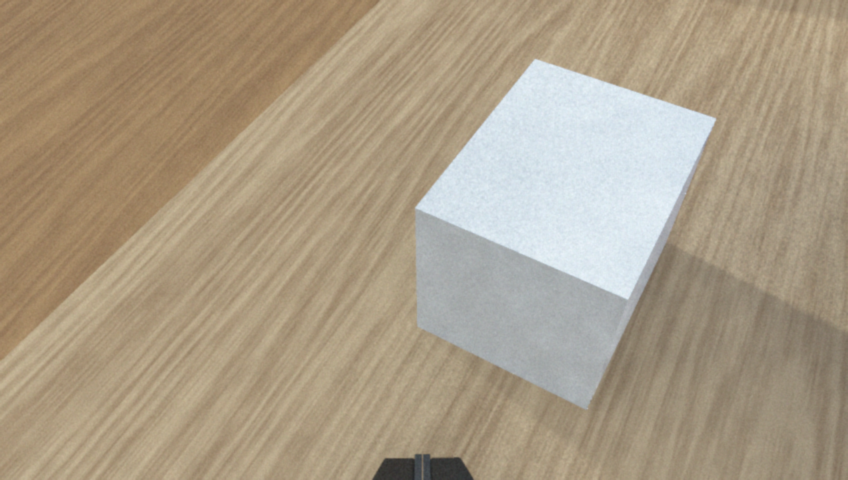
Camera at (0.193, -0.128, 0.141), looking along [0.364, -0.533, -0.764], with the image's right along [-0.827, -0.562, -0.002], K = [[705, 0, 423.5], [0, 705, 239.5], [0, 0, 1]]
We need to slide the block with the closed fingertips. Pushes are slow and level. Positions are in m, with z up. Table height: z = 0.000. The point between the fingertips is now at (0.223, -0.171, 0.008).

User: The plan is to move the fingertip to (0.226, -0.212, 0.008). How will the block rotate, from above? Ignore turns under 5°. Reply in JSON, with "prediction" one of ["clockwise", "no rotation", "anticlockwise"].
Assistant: {"prediction": "no rotation"}
